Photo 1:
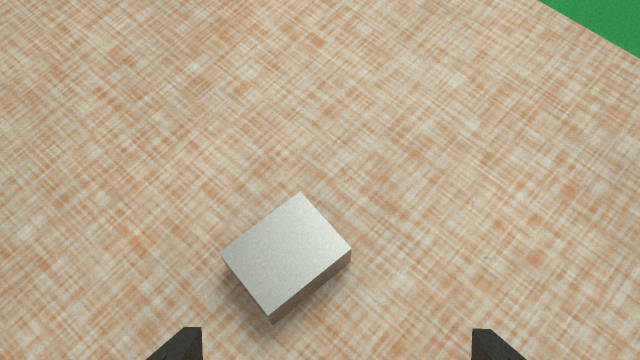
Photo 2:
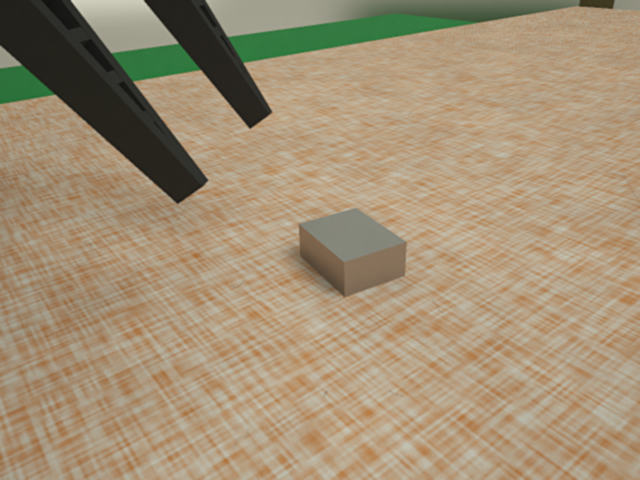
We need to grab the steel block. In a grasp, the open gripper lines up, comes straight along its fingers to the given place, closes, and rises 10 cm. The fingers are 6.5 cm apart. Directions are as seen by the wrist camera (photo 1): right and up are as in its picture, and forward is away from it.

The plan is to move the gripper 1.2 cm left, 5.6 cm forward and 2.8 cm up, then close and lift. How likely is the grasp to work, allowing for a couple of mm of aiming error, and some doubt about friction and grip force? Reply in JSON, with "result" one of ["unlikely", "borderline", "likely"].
{"result": "unlikely"}
